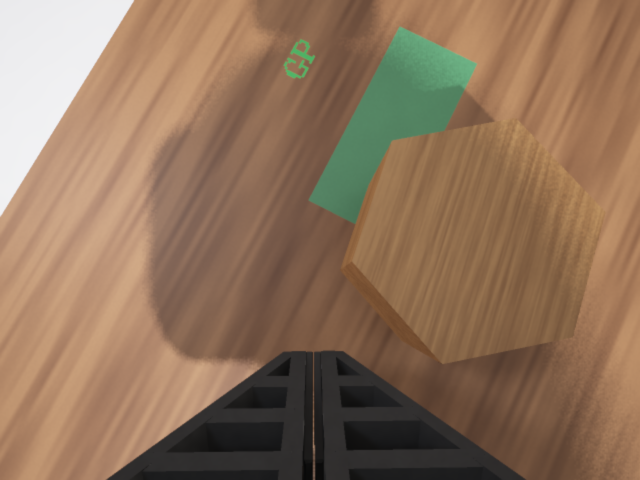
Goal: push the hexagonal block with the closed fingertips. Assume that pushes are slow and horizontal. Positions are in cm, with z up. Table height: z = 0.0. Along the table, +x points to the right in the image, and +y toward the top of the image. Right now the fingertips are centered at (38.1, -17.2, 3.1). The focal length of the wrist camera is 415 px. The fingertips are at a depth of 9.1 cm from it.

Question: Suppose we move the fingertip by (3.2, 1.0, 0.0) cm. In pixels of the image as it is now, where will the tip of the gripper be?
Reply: (458, 331)

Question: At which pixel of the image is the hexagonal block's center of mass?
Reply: (450, 246)

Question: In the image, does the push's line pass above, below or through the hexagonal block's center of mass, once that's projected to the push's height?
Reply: Below it

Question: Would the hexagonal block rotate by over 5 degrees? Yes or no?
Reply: Yes

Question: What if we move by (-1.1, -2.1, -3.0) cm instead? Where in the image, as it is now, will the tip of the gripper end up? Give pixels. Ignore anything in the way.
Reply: (274, 432)
